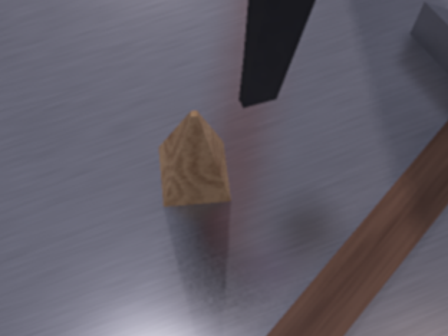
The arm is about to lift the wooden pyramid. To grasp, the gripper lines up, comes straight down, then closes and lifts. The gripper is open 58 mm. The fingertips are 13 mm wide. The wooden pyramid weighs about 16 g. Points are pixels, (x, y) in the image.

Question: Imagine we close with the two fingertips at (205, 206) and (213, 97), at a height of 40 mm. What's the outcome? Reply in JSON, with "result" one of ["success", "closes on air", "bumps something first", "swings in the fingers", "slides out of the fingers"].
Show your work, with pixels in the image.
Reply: Way in: clear.
The fingers overlap it by 20 mm from their tips.
Width at the pads: 13 mm
Once gripped, the pads press on it about 15° from head-on.
Weight: about 16 g
Center of mass: (194, 159), 4 mm horizontally from the middle of where it's gripped
The pads can hold that.
Answer: {"result": "success"}
